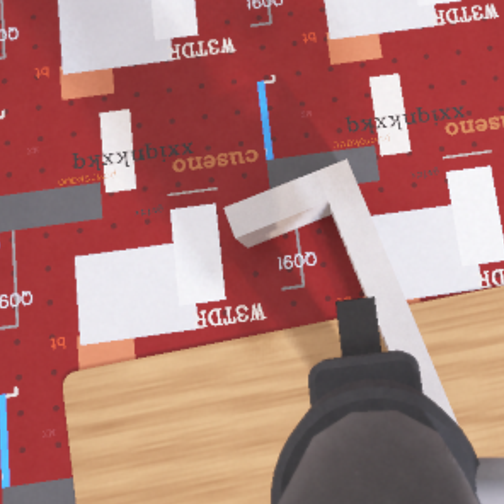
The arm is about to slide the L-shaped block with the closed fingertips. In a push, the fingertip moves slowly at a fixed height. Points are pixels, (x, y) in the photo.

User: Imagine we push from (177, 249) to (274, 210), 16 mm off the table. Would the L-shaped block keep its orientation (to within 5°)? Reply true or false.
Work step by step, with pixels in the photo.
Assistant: In the photo, it goes mostly right.
The center of mass is at (356, 274).
The push's line passes above the center of mass.
Pushing right, above the center of mass, turns it clockwise.
Answer: false
